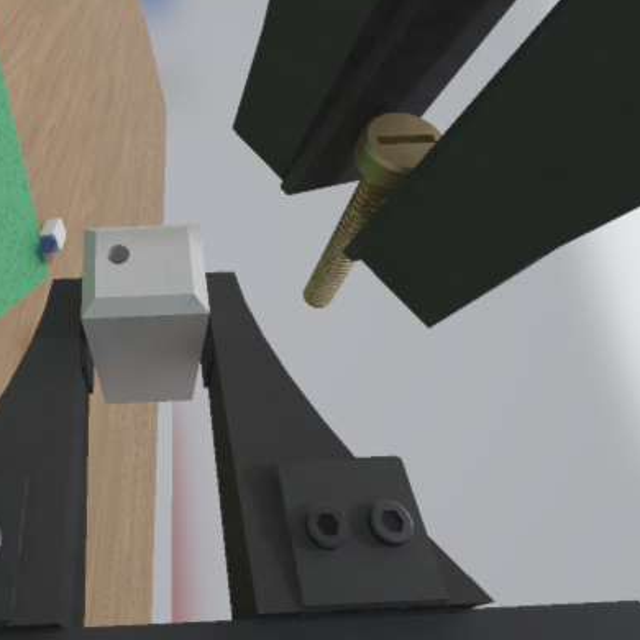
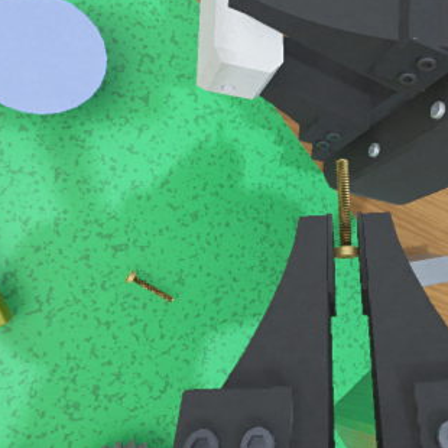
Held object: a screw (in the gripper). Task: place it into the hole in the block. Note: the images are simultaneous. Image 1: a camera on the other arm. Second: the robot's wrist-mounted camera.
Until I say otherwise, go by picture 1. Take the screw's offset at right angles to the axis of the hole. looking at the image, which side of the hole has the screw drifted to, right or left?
right
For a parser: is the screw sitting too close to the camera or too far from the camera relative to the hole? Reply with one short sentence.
It is too close to the camera.
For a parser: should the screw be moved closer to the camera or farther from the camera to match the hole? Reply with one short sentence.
It should be moved farther from the camera.
